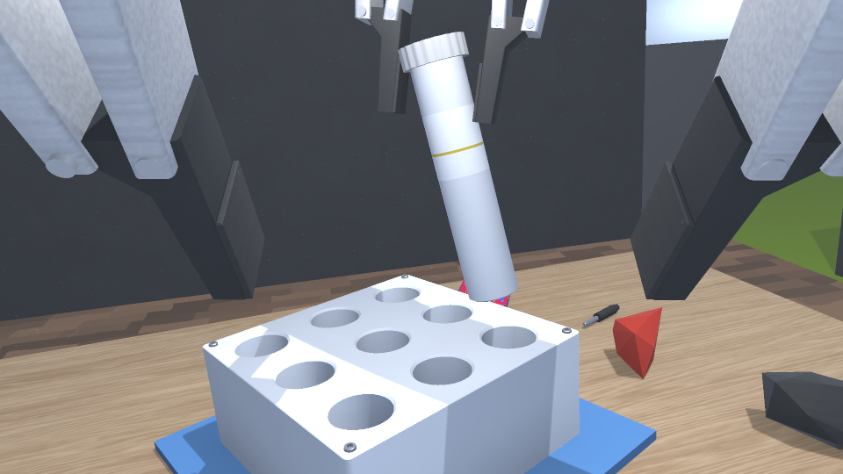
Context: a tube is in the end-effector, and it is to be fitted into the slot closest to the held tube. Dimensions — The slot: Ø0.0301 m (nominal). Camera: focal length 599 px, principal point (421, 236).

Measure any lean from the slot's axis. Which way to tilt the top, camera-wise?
Toward the camera.
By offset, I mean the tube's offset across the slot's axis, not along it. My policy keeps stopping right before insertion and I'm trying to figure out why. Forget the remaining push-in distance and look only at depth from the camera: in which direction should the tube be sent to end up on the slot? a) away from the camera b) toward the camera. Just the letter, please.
a
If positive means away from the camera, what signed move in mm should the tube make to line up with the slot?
+3.1 mm
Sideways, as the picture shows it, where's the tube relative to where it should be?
Too far left
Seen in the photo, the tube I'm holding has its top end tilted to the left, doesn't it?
Yes
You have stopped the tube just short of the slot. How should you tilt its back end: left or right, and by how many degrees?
Right, 11°
